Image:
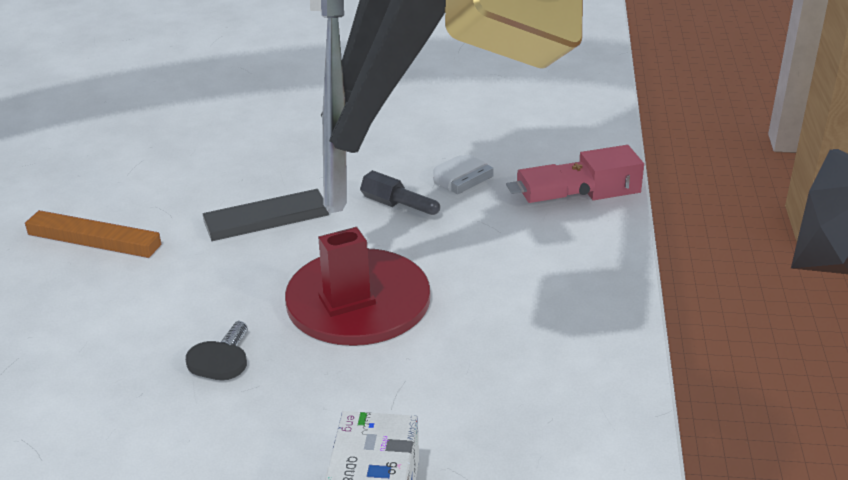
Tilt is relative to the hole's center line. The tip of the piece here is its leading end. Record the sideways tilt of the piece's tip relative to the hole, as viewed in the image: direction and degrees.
Left, 4°
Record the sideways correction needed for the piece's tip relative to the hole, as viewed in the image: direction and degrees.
Right, 4°
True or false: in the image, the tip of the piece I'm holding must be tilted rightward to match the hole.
True
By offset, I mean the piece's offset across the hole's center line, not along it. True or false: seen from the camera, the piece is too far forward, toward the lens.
False
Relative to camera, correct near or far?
Near
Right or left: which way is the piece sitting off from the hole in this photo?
left
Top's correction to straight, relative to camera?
21° toward the camera.
